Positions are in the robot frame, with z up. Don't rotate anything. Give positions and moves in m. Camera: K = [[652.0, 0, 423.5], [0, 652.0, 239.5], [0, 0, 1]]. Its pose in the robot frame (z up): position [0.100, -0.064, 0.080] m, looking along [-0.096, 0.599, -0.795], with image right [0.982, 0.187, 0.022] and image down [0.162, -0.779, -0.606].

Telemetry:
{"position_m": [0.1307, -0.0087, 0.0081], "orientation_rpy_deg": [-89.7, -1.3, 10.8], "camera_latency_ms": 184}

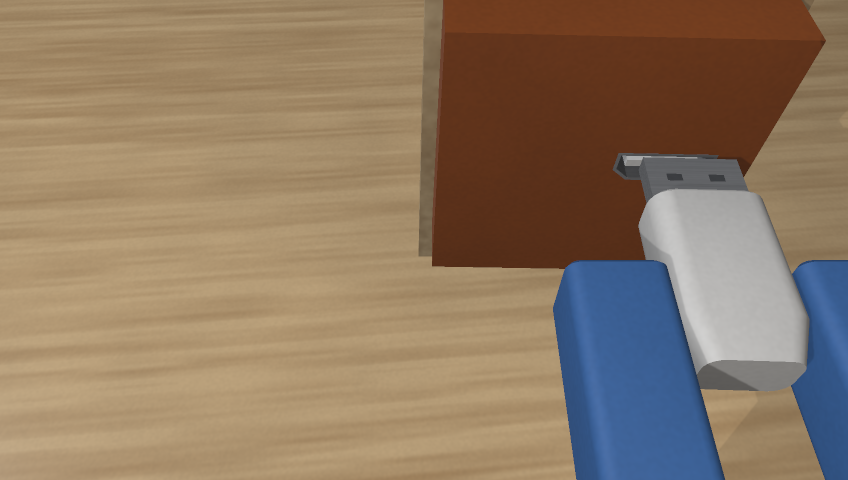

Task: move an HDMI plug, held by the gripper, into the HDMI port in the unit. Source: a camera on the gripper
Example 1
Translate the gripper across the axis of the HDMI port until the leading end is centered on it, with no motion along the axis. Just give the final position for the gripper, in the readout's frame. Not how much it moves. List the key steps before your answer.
Now at [0.1307, -0.0087, 0.0081]
Move by [-0.0027, -0.0005, -0.0013]
x: 0.1307 - 0.0027 = 0.1280
y: -0.0087 - 0.0005 = -0.0092
z: 0.0081 - 0.0013 = 0.0068
Answer: [0.1280, -0.0092, 0.0068]

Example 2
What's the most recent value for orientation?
[-89.7, -1.3, 10.8]
